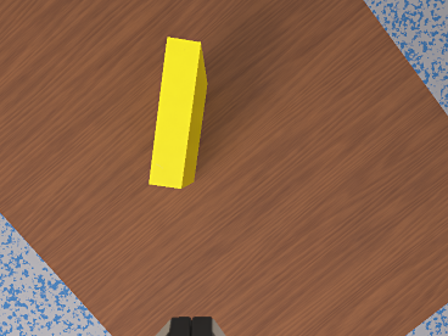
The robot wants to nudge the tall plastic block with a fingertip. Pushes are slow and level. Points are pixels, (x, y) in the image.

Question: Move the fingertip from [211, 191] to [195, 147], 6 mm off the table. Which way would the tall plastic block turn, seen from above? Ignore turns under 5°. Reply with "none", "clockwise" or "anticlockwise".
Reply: clockwise
